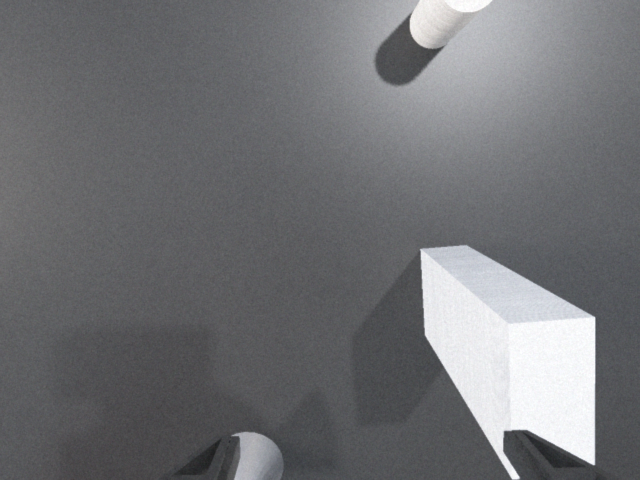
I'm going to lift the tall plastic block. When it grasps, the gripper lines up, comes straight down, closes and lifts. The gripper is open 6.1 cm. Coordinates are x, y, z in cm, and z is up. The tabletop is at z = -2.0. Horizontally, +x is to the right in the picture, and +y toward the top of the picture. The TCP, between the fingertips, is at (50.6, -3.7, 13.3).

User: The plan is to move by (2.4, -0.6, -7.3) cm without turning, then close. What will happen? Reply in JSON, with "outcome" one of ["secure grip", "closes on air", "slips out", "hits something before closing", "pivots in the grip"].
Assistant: {"outcome": "hits something before closing"}

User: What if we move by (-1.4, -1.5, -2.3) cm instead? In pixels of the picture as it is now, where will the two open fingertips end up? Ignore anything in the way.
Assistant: (207, 446) and (421, 441)

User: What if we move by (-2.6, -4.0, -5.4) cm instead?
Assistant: (195, 461) and (366, 457)

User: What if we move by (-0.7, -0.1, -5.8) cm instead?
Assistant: (248, 352) and (421, 348)
